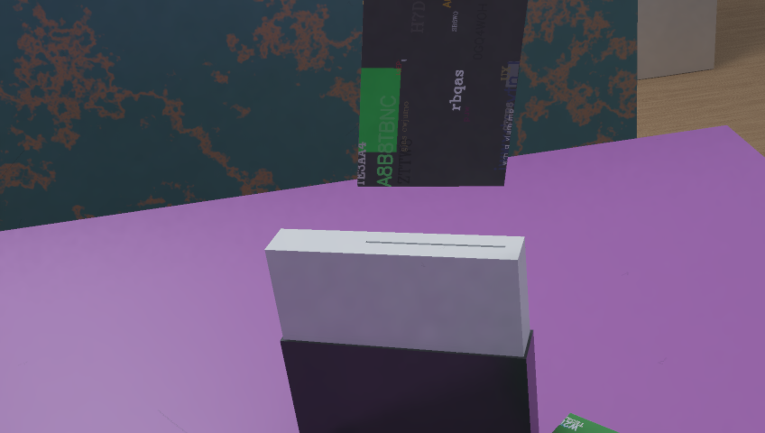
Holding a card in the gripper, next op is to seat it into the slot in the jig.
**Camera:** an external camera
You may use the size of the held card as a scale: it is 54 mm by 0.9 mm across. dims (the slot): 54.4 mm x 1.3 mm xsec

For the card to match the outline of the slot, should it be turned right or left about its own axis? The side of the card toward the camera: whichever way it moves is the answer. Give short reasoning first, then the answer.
Across its tip, its midline runs from (361,186) to (500,186)
Matched to the slot, that would run from (364,174) to (500,198)
So it's rolled about 21° right
Answer: Left
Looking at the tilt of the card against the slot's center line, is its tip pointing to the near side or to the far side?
Far side
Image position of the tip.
(431,186)
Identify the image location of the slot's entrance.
(434,244)
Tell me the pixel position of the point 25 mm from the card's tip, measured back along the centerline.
(436,123)
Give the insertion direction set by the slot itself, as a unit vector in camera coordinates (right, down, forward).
[0.12, 0.88, 0.46]
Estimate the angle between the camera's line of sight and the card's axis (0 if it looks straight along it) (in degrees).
61
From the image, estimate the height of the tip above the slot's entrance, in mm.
24.5
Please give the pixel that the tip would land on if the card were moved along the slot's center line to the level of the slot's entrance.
(437,244)
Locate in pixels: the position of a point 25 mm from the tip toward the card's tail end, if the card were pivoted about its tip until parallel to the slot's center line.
(424,122)
